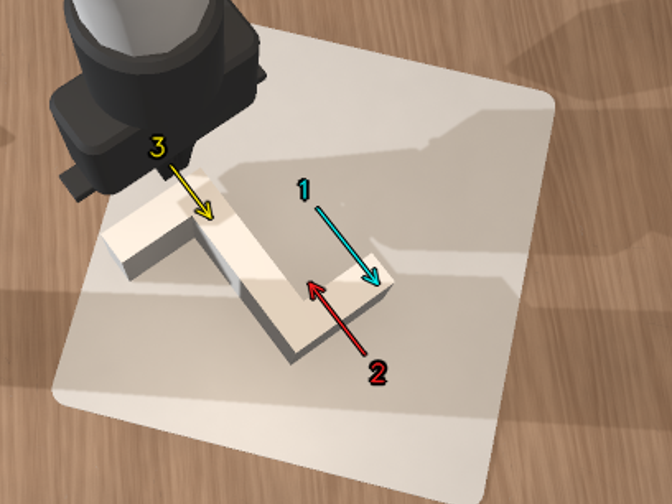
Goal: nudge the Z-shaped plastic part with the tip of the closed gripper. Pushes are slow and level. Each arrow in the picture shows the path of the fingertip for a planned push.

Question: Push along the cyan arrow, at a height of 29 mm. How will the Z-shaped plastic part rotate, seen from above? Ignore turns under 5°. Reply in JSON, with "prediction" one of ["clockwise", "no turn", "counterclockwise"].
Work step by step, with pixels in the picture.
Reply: The push goes from (317, 208) to (377, 283).
In the picture, it goes mostly down.
The center of mass is at (246, 267). Projected to the push's height, it's at (246, 261).
The push's line passes right of the center of mass.
Pushing down, right of the center of mass, turns it clockwise.
Answer: {"prediction": "clockwise"}
